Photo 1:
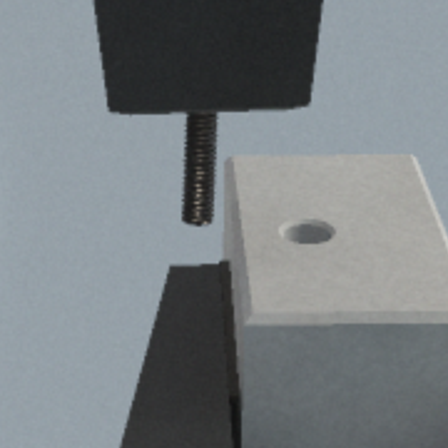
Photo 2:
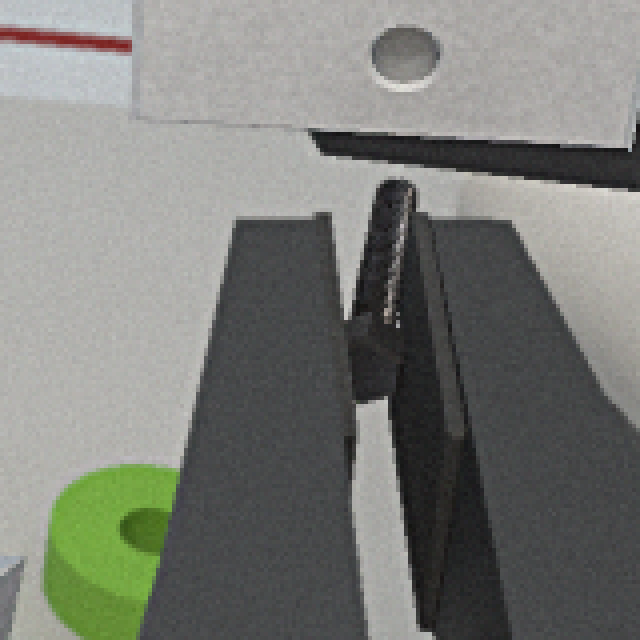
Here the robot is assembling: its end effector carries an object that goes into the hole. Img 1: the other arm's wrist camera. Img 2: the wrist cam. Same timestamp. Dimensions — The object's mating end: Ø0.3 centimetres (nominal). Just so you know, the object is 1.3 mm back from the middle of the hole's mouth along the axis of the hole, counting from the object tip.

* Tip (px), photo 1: (197, 221)
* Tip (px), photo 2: (397, 194)
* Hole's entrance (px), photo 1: (307, 231)

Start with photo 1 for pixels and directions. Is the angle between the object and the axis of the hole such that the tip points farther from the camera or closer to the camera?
Closer
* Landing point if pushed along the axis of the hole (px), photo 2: (396, 182)
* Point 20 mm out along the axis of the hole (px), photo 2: (411, 255)

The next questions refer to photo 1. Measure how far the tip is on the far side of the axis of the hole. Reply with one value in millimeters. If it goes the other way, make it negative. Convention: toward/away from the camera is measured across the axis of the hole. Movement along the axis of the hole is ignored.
-1
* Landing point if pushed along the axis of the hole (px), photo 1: (197, 233)
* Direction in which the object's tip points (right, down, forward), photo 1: [-0.03, 0.93, 0.37]
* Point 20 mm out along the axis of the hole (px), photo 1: (317, 20)
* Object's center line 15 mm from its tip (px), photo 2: (370, 333)

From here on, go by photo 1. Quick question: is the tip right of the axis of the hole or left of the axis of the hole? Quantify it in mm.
Left, 10 mm
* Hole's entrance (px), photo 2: (405, 59)
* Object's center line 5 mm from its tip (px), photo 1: (199, 168)

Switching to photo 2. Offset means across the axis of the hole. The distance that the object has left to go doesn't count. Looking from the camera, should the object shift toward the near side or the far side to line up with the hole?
Near side

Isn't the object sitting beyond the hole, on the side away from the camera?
Yes
